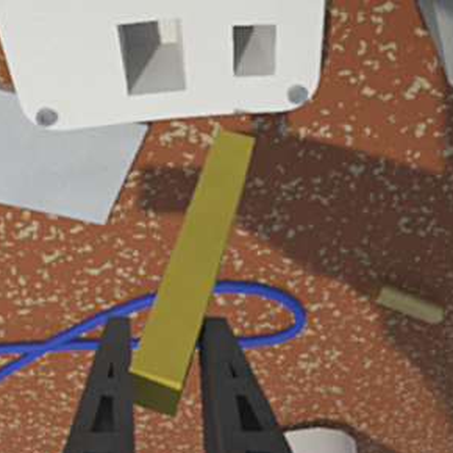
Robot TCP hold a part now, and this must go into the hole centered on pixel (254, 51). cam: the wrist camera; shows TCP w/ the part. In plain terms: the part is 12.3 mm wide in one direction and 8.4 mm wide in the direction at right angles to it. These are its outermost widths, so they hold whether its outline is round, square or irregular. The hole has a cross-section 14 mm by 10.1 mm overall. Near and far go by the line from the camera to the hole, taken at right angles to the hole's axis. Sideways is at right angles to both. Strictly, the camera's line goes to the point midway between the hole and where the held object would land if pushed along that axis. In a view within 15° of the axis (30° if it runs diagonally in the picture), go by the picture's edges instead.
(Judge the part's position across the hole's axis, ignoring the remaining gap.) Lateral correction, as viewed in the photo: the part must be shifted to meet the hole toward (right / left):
Right

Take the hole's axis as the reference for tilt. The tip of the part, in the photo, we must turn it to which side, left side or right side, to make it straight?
left

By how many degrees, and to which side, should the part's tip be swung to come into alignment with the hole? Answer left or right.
19 degrees, left

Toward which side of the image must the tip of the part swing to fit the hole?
Left

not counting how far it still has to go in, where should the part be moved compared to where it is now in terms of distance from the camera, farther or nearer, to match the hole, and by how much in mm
nearer, 15 mm

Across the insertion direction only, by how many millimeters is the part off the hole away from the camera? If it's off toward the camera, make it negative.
+15 mm

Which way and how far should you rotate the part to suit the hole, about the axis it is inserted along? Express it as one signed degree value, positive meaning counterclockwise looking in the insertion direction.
+9°
